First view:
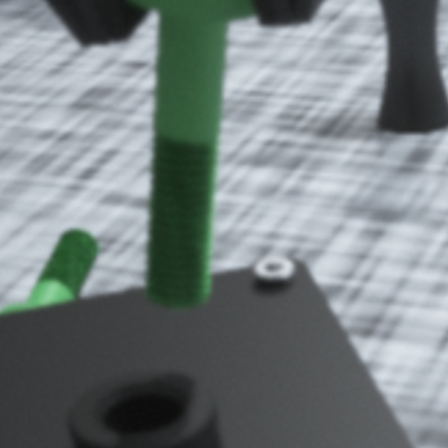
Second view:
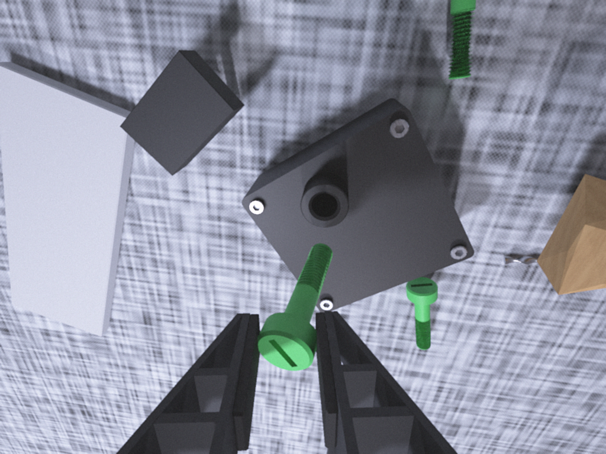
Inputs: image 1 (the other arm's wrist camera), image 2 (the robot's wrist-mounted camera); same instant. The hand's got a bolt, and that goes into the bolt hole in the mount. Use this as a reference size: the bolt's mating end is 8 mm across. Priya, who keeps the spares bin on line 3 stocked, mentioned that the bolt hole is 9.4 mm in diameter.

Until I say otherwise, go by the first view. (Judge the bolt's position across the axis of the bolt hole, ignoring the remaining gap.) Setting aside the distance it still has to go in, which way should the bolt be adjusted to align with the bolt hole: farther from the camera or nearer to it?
Nearer
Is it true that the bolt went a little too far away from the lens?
Yes
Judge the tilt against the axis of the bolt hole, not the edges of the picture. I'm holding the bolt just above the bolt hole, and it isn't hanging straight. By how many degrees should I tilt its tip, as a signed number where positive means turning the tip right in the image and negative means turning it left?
12°
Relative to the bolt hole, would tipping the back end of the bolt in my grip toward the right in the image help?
No
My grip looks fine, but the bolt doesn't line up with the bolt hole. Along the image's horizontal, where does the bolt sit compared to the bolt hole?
To the right of it.
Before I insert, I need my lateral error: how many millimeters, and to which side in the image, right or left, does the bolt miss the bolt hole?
6.4 mm, right
